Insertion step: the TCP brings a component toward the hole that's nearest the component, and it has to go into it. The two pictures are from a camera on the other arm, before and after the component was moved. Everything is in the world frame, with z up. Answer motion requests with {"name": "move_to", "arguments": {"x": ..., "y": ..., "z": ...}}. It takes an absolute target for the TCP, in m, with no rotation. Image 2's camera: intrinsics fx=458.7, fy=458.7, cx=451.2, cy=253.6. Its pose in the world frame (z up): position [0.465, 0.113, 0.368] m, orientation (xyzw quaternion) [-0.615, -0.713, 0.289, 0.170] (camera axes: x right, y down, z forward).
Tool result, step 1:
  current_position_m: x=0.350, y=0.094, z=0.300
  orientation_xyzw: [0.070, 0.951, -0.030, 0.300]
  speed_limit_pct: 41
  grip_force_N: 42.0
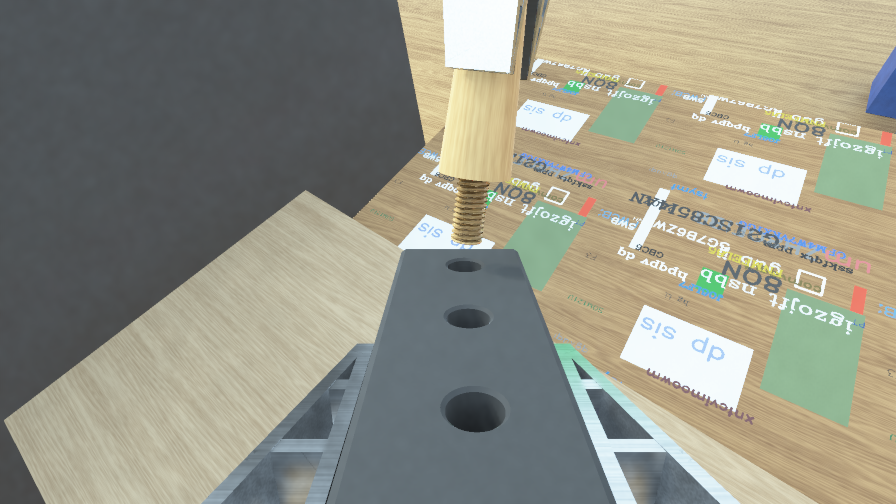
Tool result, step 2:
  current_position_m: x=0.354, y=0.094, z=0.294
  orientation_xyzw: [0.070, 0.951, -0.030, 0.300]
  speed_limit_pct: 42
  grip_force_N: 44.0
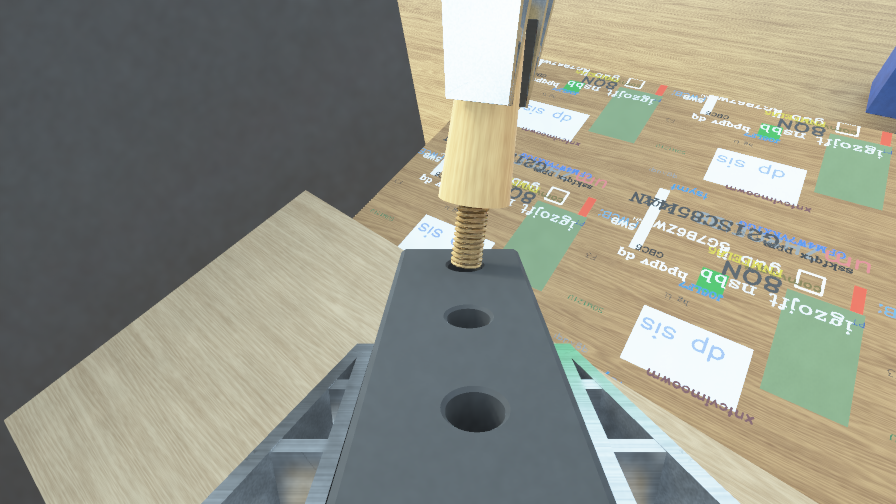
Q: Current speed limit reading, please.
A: 42%
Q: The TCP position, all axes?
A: x=0.354, y=0.094, z=0.294
